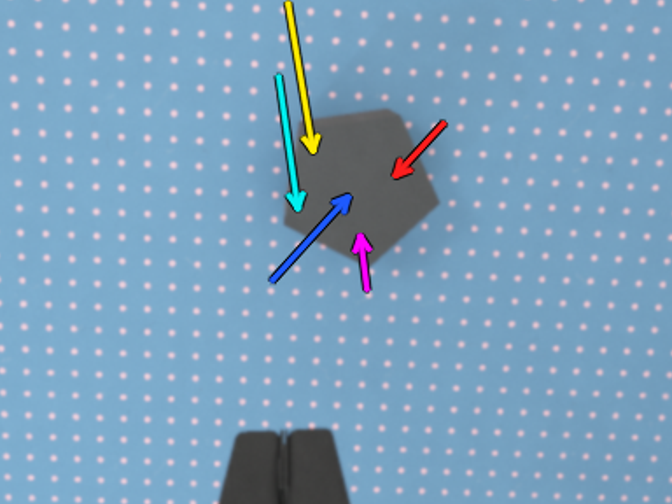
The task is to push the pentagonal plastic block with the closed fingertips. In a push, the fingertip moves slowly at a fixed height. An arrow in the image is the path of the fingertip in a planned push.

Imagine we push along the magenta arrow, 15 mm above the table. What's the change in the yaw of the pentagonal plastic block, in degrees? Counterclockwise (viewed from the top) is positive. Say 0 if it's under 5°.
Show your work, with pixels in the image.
The push goes from (367, 289) to (360, 236).
In the image, it goes mostly up.
The center of mass is at (354, 181).
The push's line passes through the center of mass.
Pushing up, through the center of mass, slides it with almost no turn.
Answer: 0
